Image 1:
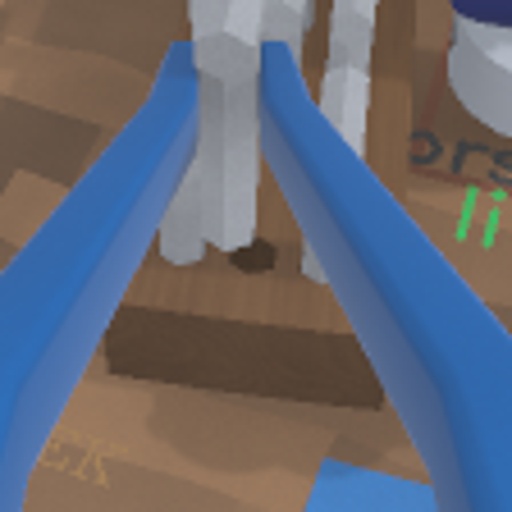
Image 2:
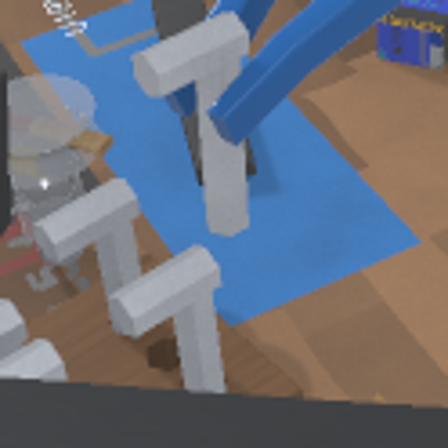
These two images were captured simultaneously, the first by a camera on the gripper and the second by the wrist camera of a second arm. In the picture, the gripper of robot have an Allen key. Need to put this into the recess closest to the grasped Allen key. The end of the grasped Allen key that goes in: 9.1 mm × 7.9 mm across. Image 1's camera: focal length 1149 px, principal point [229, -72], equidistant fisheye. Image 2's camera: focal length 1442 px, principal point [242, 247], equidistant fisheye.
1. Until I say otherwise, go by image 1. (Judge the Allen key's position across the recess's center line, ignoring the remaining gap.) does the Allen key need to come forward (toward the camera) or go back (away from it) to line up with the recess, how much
back, 16.7 mm
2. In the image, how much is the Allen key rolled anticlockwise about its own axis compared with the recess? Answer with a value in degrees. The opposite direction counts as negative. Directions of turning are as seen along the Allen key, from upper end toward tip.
-0.1
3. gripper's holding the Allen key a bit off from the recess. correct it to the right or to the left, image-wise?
to the right
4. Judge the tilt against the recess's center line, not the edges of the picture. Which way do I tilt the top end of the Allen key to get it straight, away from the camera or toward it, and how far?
Away from the camera, 1.9 degrees
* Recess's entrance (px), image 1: [253, 255]
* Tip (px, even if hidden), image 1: [229, 231]
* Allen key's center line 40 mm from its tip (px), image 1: [229, 47]
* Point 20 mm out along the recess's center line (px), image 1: [257, 183]
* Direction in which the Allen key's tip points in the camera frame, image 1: [0.00, 0.79, 0.61]
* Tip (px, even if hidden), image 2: [227, 223]
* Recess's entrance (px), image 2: [167, 354]
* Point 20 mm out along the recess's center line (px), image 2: [154, 285]
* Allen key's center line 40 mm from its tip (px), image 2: [215, 54]
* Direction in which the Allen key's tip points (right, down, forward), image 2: [0.05, 0.73, 0.68]
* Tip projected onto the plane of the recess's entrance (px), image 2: [239, 319]
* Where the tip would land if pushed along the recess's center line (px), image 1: [226, 327]
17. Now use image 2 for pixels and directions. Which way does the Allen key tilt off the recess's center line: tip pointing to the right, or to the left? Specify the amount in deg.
Left, 2.2 degrees
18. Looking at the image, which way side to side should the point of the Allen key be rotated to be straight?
Right
